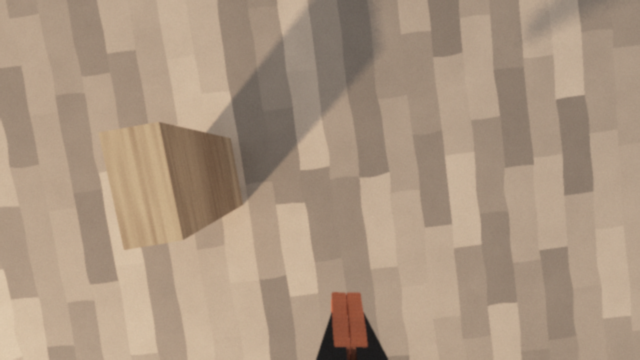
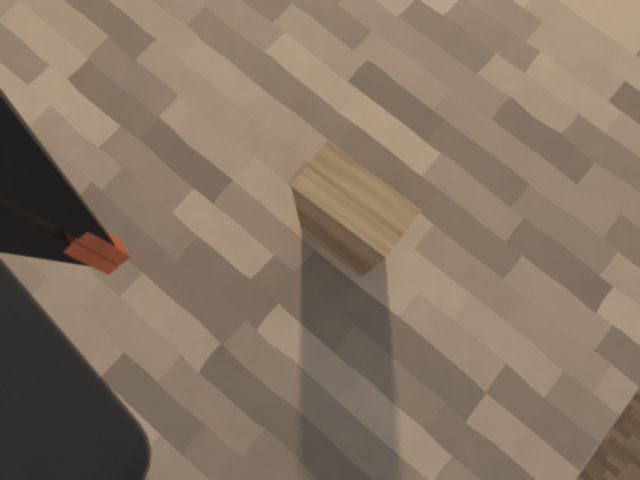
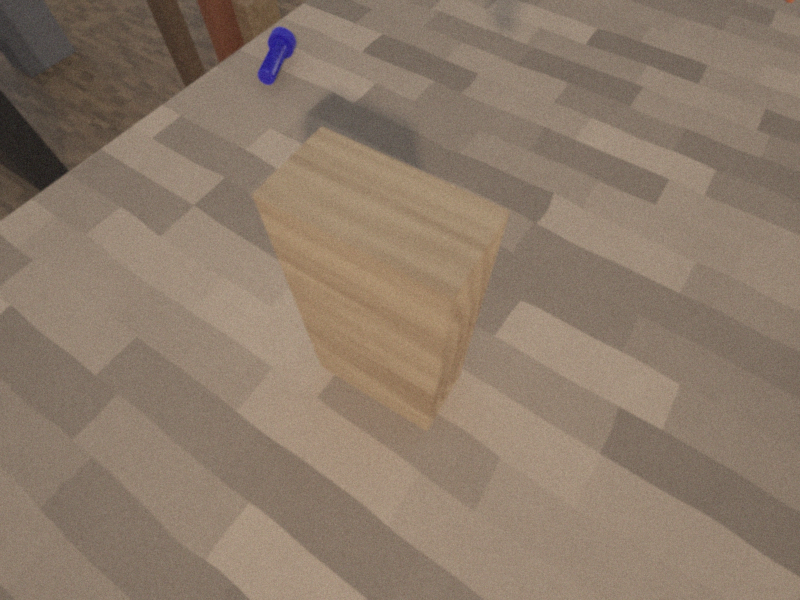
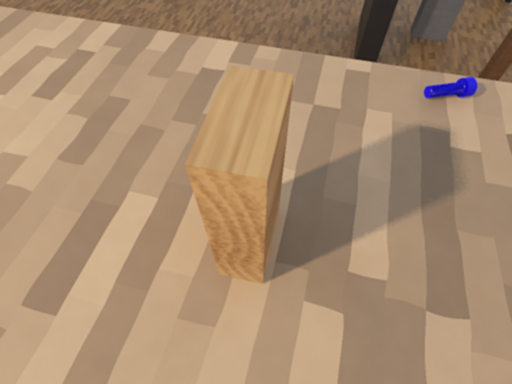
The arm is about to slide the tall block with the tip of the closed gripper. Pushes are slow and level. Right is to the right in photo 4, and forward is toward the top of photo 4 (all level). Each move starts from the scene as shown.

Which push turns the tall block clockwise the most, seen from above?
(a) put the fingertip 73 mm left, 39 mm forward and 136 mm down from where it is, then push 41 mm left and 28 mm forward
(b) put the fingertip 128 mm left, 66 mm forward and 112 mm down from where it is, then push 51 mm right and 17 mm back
(a)

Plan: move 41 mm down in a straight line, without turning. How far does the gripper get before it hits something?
All the way

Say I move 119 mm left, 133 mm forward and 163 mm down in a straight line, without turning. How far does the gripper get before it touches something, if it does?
About 99 mm
